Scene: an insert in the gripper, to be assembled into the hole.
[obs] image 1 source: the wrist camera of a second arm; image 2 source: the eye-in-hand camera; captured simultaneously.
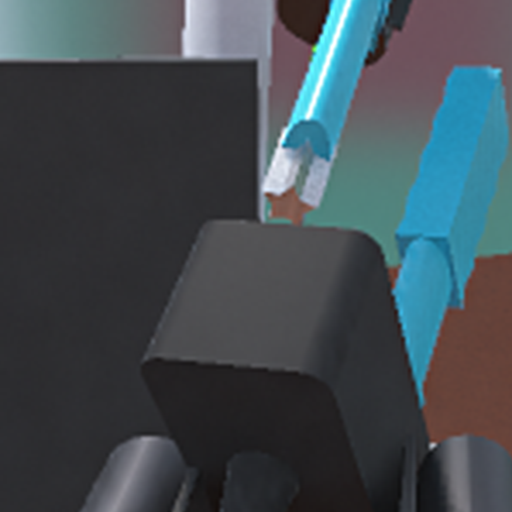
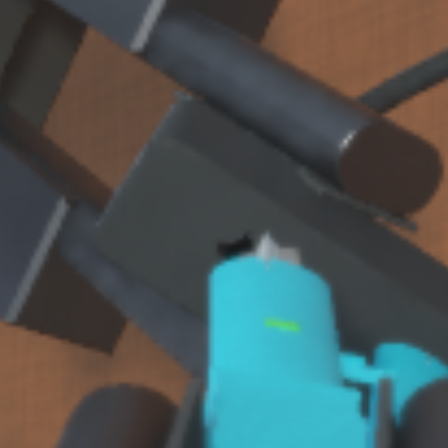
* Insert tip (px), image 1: (288, 206)
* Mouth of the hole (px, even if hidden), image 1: (316, 332)
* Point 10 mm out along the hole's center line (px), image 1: (344, 254)
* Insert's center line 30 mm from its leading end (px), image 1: (347, 36)
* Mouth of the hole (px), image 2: (241, 260)
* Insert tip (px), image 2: (269, 260)
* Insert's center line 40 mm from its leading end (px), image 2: (281, 430)
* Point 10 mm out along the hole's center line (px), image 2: (230, 294)
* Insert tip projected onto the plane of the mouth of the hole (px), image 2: (284, 207)
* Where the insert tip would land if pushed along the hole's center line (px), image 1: (238, 329)

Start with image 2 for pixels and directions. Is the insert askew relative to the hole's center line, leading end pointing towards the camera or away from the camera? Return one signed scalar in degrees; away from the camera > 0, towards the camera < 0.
3

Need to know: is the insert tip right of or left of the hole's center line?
Right

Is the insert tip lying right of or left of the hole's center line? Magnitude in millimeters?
Right, 2.8 mm

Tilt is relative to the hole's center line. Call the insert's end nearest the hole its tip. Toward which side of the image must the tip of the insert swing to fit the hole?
Right

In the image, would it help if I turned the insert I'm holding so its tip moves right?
Yes

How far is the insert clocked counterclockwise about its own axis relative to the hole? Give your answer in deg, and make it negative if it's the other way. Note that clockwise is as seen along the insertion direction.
22

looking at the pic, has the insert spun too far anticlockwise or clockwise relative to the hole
anticlockwise

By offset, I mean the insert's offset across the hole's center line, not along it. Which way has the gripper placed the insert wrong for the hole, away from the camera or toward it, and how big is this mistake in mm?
Toward the camera, 7.4 mm.

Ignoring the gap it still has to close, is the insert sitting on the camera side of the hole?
Yes

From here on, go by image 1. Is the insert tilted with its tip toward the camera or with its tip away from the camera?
It's tilted 7° with its tip toward the camera.

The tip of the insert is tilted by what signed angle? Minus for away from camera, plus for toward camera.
+7°
